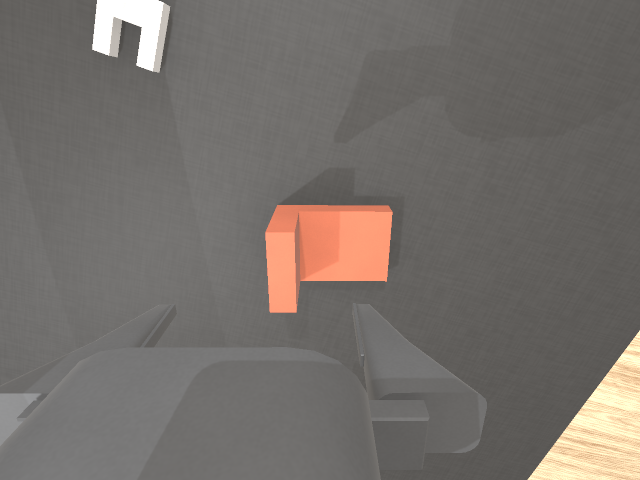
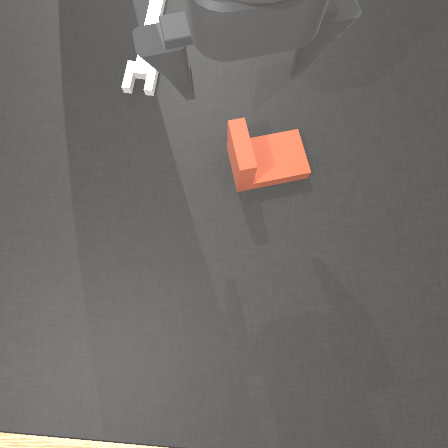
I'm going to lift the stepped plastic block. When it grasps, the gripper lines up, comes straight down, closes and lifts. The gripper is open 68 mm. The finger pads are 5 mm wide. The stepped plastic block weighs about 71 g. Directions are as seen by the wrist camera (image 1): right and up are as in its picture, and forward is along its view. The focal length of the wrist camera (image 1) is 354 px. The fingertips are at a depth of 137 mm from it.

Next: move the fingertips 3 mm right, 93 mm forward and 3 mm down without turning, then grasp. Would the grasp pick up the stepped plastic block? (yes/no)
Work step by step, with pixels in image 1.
Open fingertips: (238, 285) and (343, 284)
Their height above the table: 22 mm
Way in: clear.
The fingers overlap it by 30 mm from their tips.
Width at the pads: 14 mm
Once gripped, the pads press on it head-on.
Weight: about 71 g
Center of mass: (316, 248), 30 mm horizontally from the middle of where it's gripped
The pads can hold that.
Answer: yes
